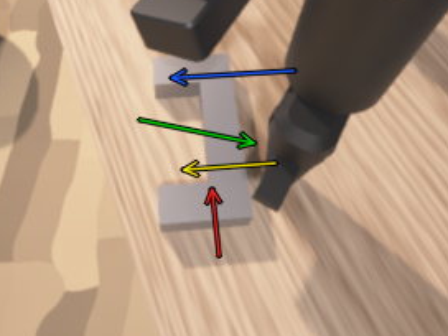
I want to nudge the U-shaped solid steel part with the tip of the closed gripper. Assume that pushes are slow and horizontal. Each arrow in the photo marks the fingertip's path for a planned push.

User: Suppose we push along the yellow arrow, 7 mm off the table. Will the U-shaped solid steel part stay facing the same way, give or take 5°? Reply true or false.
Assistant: false
